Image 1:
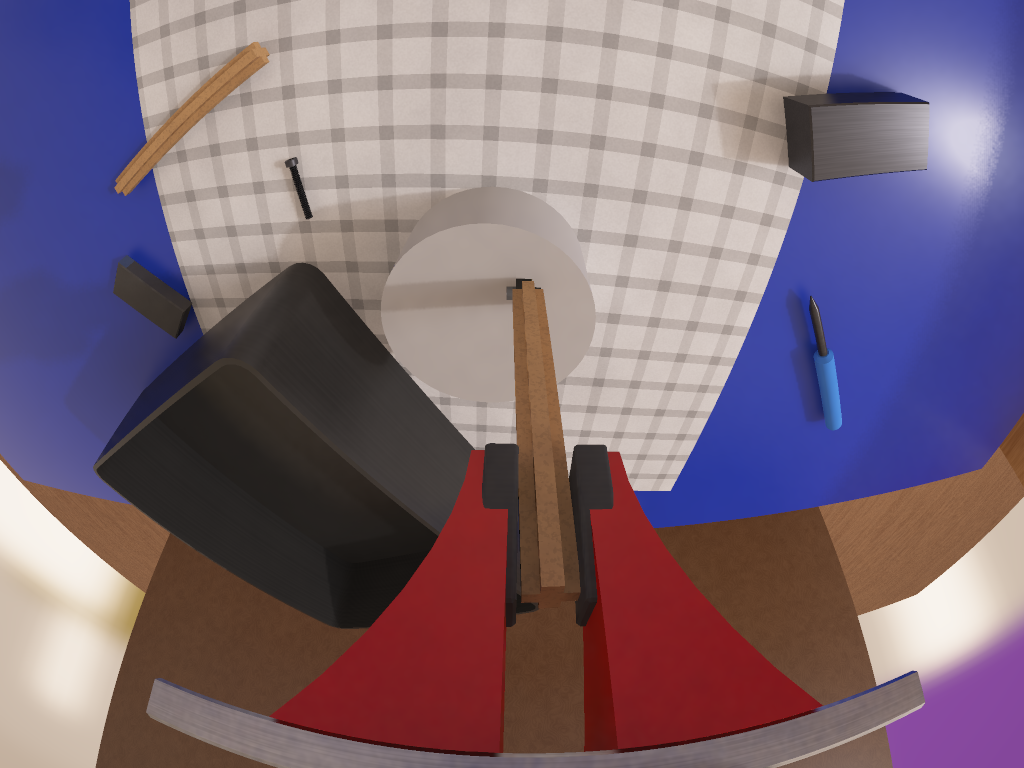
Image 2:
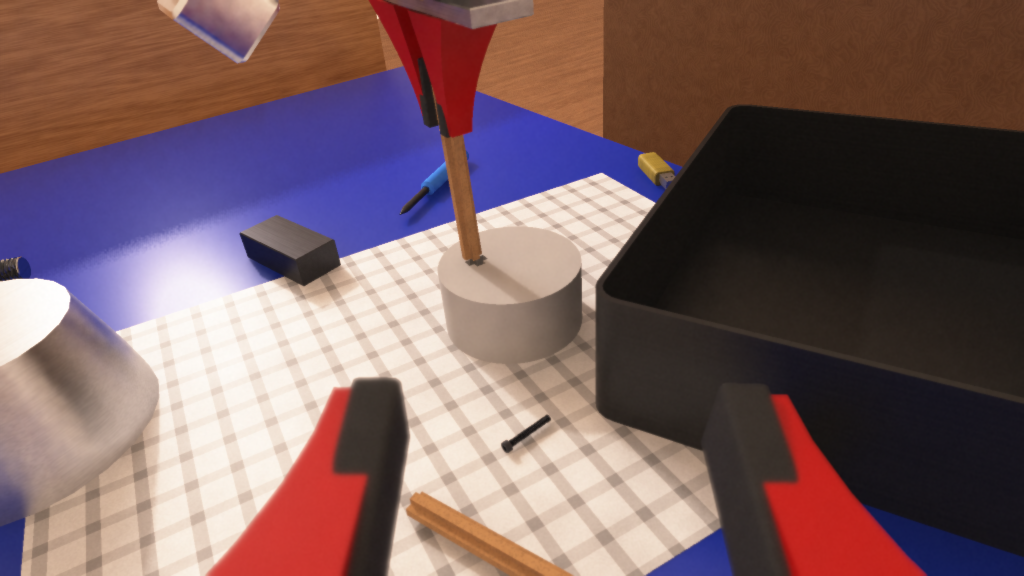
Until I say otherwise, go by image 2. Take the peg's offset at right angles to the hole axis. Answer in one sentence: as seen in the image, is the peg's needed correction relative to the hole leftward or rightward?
Its needed correction is rightward.

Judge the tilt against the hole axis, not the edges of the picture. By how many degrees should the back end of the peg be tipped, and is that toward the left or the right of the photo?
2°, toward the right.

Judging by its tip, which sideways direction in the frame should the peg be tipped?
Left
